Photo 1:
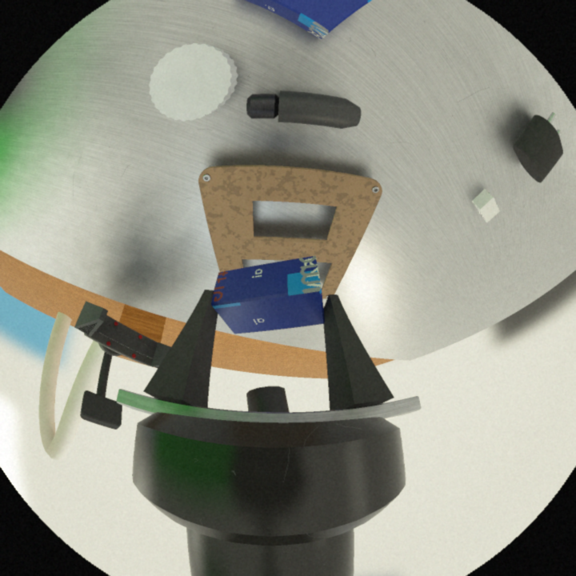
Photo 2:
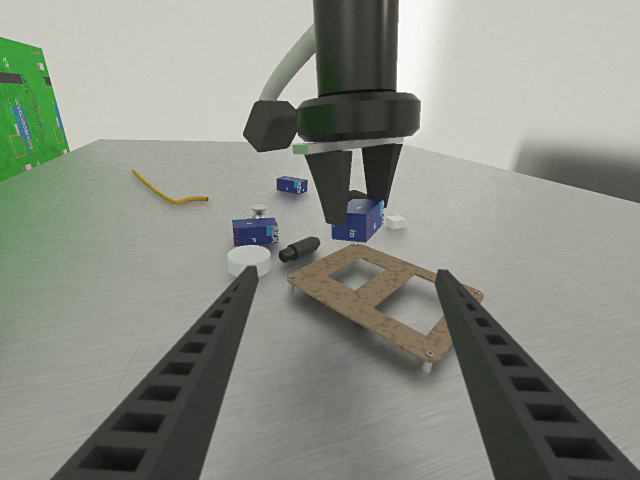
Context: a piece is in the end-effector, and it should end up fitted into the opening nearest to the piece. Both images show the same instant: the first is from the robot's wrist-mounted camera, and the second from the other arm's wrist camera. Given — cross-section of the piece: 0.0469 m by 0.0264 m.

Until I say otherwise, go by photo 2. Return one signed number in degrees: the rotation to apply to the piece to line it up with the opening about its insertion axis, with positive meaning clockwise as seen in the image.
16.1
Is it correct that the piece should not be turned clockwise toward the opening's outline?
No
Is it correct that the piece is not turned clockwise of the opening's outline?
Yes
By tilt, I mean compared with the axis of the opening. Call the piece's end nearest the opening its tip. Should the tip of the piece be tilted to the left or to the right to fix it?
The tip should be tilted to the left.
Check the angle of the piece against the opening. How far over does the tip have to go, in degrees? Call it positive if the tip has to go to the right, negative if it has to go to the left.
-7.4°
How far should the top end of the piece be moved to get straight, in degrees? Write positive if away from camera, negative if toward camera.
-3.9°
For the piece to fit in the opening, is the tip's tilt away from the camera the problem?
No
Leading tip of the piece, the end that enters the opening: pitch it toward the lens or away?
Away
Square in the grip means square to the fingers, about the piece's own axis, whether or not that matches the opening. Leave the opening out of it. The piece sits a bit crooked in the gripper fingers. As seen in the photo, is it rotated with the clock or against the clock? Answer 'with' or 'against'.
against
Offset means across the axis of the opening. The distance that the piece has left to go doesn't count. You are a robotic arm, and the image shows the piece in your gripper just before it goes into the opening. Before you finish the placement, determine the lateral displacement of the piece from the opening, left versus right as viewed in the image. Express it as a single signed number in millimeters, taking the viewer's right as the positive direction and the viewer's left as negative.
-2.9 mm
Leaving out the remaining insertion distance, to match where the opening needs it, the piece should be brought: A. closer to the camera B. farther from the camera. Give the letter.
B
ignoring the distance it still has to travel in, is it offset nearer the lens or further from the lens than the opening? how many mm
nearer the lens, 12.2 mm
